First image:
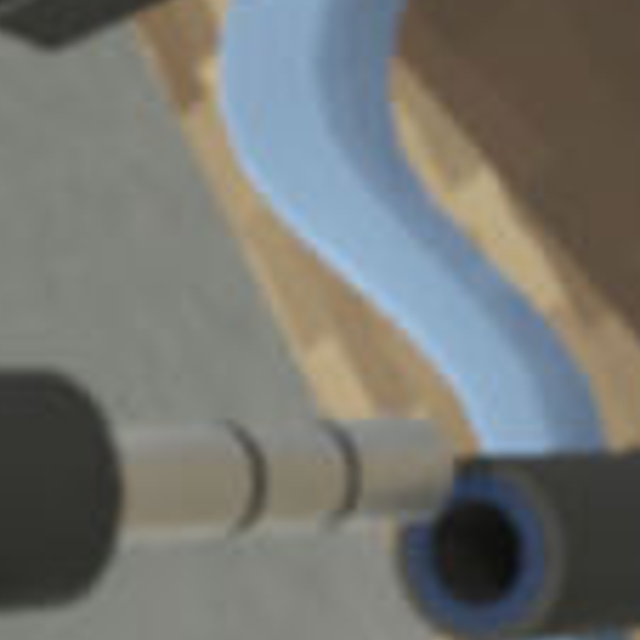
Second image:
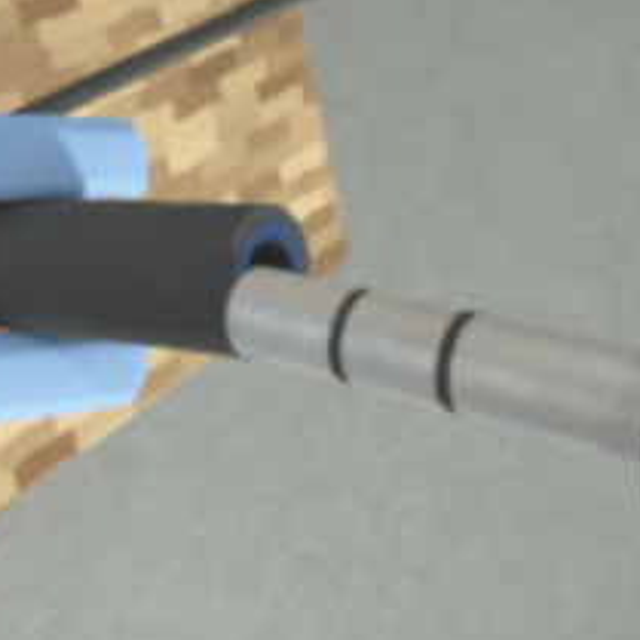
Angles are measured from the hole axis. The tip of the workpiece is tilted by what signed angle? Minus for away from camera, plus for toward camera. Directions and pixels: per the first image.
+7°

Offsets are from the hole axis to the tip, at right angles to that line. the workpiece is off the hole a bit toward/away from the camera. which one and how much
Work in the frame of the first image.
away, 2.2 mm

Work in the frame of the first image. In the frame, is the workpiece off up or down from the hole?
up

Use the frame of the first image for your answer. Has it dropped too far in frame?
No
